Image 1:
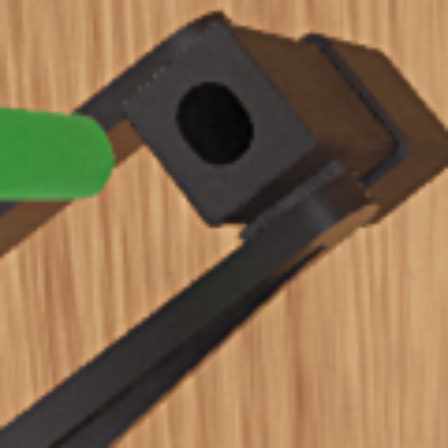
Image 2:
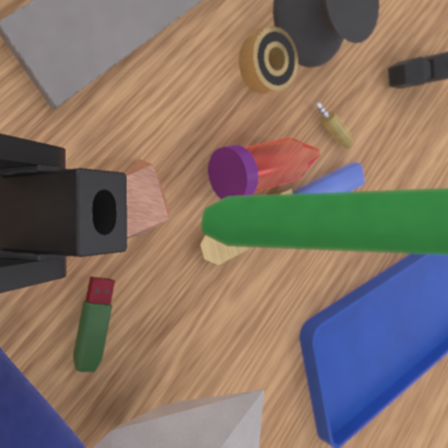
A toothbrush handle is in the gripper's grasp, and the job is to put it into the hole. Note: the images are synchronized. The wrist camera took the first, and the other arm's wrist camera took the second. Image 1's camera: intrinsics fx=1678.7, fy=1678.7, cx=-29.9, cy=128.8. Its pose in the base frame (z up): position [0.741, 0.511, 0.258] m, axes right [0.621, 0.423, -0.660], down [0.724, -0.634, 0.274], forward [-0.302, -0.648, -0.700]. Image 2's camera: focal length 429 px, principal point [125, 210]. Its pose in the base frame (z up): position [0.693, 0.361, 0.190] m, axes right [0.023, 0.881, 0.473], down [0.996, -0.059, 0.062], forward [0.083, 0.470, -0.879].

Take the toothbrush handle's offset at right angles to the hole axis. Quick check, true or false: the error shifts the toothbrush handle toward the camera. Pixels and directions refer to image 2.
True

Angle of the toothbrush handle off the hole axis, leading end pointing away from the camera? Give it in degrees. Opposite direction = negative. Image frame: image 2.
0

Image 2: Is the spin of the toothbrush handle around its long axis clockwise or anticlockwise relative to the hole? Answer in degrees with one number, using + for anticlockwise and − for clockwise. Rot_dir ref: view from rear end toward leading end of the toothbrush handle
-25
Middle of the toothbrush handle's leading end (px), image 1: [96, 157]
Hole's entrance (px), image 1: [214, 123]
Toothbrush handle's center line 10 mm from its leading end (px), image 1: [53, 155]
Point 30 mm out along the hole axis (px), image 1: [109, 114]
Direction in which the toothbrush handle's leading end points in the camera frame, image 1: [0.47, 0.04, 0.88]
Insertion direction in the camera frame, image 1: [0.47, 0.03, 0.88]
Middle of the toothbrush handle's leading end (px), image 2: [207, 221]
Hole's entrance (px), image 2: [104, 212]
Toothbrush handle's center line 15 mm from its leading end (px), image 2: [299, 221]
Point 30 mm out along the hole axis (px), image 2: [234, 211]
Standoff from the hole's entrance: 27.2 mm
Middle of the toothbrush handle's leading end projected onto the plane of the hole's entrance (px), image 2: [89, 220]
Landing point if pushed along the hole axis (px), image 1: [192, 160]
